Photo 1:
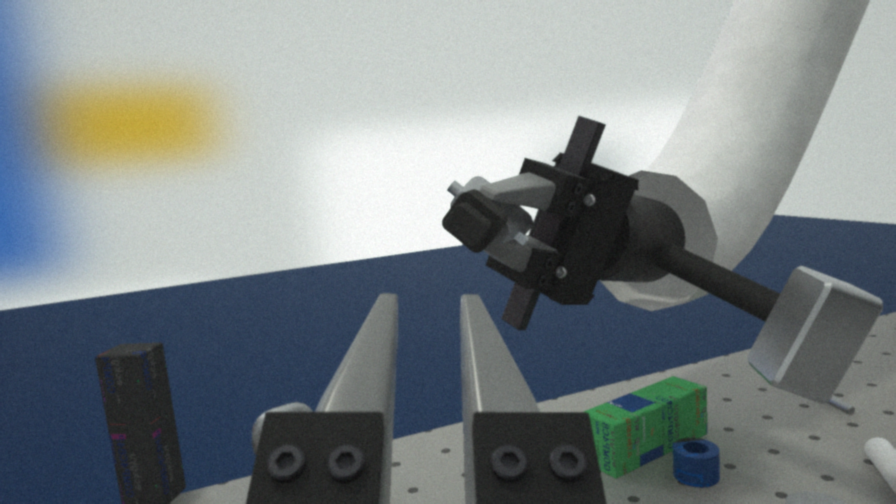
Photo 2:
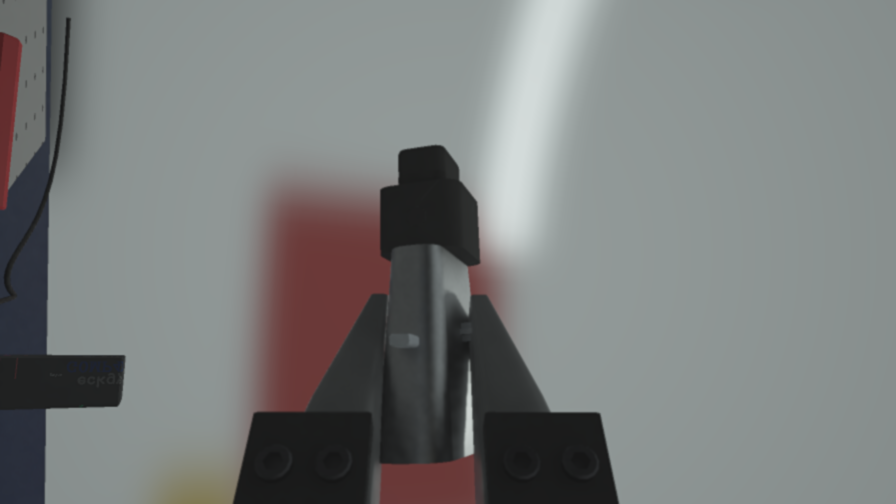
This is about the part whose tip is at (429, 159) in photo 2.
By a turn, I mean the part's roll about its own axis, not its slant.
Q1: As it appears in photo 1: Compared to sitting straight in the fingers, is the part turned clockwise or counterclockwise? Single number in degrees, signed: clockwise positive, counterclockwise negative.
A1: 18

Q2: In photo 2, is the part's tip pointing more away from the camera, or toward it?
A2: away

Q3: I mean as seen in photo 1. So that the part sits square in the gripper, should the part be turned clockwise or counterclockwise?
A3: counterclockwise

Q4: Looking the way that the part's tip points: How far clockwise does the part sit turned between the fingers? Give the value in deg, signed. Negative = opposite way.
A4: -18

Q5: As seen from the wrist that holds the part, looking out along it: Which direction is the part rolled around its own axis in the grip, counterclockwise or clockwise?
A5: counterclockwise
